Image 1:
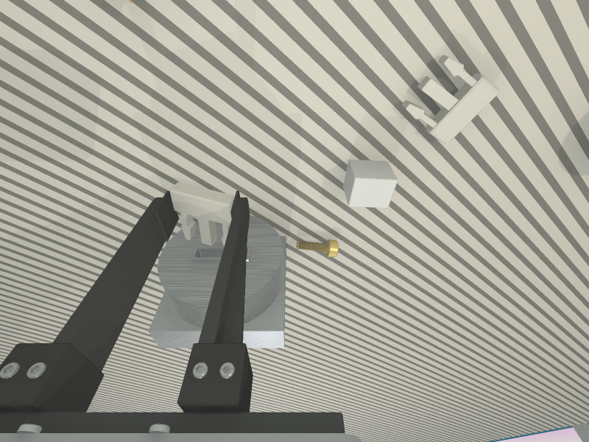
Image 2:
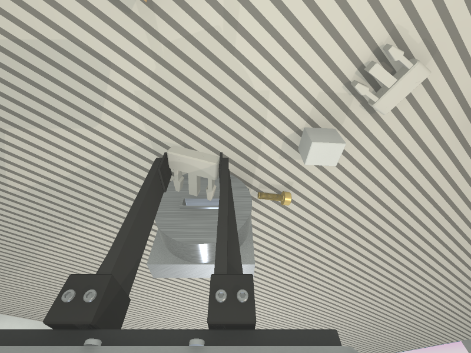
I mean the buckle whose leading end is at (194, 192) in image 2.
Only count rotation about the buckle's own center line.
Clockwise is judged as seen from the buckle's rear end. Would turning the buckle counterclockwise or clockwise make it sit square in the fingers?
Counterclockwise
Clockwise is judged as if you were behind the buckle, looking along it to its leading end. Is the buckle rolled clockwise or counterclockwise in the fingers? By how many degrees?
16° clockwise
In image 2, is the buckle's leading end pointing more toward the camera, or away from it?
Away
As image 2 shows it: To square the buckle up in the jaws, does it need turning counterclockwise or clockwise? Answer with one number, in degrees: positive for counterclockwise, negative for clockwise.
16
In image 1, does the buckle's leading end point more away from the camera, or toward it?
Away
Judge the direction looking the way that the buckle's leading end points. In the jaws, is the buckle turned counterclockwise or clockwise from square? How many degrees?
16° clockwise
